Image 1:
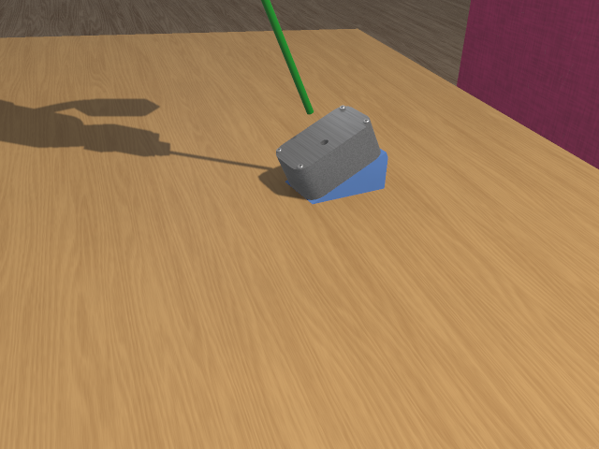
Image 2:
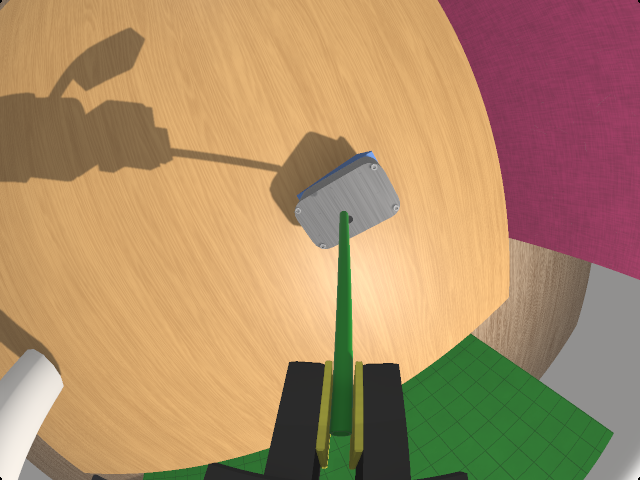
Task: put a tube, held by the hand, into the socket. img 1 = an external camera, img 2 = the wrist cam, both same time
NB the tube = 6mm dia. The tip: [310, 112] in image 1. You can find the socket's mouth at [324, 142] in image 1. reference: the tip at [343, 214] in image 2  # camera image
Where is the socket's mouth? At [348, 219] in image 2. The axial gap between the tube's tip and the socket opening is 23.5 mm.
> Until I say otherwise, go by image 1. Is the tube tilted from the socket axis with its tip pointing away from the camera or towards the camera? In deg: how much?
2° away

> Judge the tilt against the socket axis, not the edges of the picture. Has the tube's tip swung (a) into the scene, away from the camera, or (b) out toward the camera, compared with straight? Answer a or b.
a

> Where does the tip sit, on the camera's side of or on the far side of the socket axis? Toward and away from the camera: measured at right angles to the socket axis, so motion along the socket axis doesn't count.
Far side

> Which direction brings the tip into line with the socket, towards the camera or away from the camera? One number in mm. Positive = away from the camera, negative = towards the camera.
-14

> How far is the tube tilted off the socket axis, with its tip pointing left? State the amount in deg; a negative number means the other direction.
0
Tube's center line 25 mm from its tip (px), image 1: [300, 87]
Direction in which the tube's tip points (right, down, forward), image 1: [0.33, 0.67, 0.67]
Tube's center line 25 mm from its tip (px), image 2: [344, 231]
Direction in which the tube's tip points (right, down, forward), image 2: [0.08, -0.49, 0.87]
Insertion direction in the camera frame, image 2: [0.09, -0.46, 0.88]
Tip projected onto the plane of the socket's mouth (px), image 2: [344, 203]
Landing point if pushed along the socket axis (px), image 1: [319, 134]

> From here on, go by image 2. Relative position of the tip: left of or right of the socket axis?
Left
